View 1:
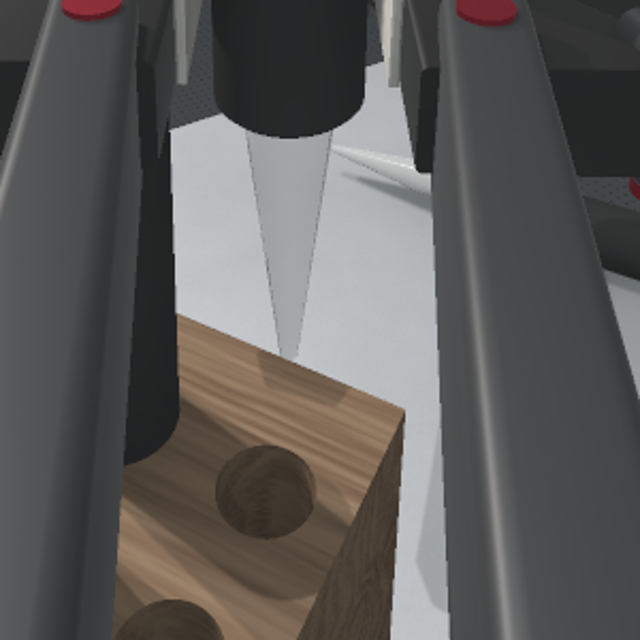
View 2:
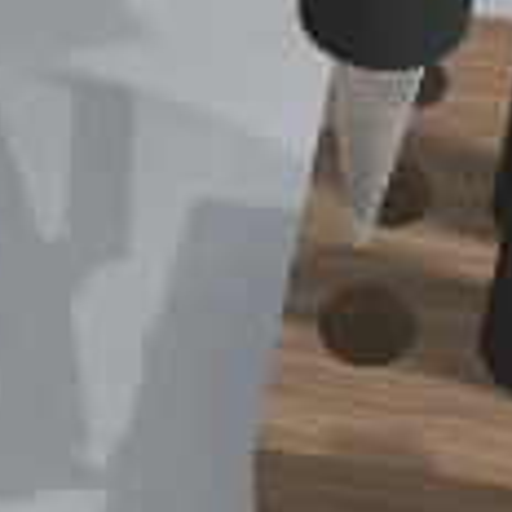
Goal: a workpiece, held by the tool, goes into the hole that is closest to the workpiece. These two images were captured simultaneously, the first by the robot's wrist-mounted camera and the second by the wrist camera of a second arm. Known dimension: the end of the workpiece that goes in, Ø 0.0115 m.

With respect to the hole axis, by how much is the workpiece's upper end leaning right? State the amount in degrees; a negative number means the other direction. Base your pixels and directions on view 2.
1
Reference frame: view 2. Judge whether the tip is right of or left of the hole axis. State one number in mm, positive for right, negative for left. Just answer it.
-2
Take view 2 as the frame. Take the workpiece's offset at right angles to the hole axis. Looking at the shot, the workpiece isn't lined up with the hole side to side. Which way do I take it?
Right
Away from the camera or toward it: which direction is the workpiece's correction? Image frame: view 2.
Away from the camera.
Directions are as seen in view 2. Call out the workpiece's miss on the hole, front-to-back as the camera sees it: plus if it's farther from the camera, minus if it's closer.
-2 mm
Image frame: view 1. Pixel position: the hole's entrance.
(266, 489)
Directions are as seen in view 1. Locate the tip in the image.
(288, 354)
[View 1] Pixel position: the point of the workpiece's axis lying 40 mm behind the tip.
(289, 90)
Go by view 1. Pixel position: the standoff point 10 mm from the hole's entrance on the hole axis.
(266, 436)
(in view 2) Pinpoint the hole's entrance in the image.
(367, 325)
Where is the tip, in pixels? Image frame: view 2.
(359, 240)
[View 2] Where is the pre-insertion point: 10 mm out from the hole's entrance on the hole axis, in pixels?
(371, 285)
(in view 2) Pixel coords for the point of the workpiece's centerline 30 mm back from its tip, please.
(376, 76)
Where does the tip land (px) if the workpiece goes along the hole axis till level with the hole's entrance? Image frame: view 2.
(350, 337)
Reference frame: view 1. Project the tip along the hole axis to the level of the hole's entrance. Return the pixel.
(286, 482)
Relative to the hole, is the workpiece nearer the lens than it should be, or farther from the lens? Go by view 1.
Farther
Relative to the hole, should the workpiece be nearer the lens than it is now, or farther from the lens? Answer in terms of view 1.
Nearer
